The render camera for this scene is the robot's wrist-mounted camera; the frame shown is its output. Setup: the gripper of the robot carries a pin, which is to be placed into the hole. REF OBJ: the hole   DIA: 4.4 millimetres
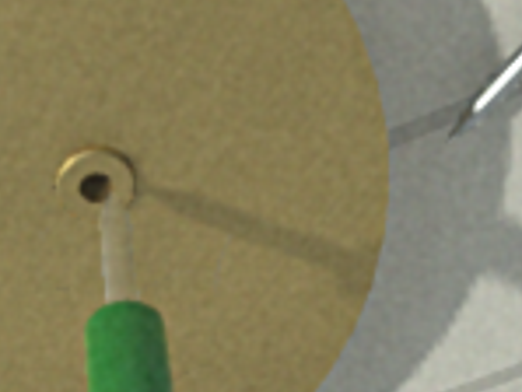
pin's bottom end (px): (112, 192)
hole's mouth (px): (96, 187)
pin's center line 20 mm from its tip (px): (121, 292)
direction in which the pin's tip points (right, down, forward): [-0.04, -0.68, 0.73]
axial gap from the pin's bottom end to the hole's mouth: 2 mm
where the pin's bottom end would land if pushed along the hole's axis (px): (111, 184)
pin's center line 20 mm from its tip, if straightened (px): (127, 278)
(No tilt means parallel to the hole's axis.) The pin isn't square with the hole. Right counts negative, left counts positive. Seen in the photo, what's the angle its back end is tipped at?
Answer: 3°
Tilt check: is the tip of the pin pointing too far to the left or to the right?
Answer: right
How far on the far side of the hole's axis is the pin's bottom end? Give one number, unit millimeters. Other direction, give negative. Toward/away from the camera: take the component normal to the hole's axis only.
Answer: 0
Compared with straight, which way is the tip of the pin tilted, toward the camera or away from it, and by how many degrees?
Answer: Toward the camera, 5°
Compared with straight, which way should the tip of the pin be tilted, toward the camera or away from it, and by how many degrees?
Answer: Away from the camera, 5°
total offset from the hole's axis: 2 mm
